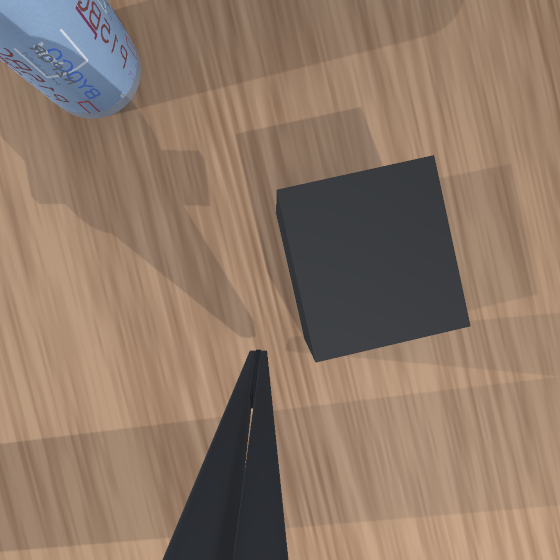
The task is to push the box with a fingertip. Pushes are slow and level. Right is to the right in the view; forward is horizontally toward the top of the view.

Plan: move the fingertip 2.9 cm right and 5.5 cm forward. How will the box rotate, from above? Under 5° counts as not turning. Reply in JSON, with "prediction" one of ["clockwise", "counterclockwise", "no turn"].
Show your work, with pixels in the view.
The push goes from (258, 355) to (304, 268).
In the view, it goes mostly up.
The center of mass is at (359, 261). Projected to the push's height, it's at (354, 262).
The push's line passes left of the center of mass.
Pushing up, left of the center of mass, turns it clockwise.
Answer: {"prediction": "clockwise"}

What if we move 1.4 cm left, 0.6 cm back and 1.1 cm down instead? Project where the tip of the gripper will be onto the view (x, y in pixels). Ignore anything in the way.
(238, 359)

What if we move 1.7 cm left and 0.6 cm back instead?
(232, 365)

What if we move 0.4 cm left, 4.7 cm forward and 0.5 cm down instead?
(252, 281)
